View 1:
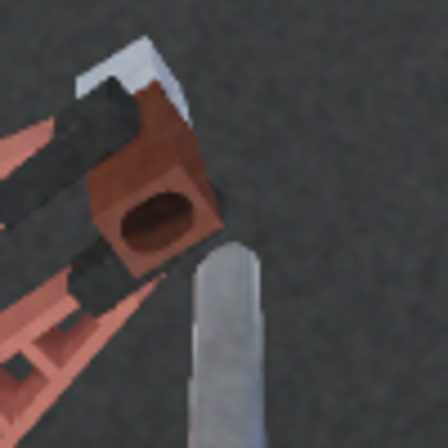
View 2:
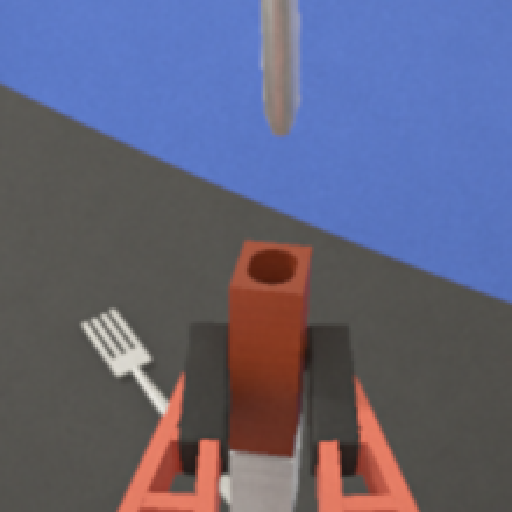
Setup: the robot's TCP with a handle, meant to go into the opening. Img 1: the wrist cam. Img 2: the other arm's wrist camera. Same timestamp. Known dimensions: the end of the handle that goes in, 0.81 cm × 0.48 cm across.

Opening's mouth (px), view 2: (272, 266)
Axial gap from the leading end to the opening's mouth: 20.7 mm

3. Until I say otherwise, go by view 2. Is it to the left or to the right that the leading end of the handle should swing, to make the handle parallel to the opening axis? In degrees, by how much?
3 degrees left

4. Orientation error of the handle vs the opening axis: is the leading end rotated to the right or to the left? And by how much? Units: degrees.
3 degrees right

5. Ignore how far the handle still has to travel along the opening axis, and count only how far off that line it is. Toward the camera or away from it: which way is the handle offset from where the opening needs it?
Away

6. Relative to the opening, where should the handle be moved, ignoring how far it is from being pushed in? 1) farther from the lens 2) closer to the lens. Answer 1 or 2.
2
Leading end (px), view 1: (227, 255)
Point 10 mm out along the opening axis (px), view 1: (164, 253)
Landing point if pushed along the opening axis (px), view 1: (207, 190)

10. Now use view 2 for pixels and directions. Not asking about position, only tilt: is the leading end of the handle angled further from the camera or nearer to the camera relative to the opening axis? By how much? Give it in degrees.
7 degrees further

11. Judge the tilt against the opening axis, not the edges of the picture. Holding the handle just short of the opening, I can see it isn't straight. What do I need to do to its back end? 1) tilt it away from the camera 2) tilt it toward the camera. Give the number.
1
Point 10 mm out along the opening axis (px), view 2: (274, 211)
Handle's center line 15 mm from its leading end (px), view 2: (280, 42)
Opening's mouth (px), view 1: (157, 222)
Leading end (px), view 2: (282, 128)
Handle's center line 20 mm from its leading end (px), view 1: (227, 336)
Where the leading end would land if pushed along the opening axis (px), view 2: (278, 240)
